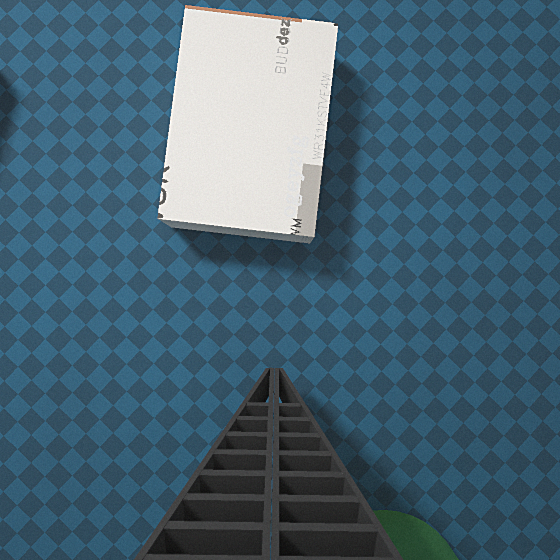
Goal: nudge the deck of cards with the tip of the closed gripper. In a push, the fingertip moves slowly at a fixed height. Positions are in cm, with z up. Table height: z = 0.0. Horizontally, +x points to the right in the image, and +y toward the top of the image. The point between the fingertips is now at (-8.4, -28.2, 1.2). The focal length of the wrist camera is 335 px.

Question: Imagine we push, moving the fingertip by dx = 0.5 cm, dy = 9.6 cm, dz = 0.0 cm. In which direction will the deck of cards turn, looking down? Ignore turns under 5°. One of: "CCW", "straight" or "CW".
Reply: CCW
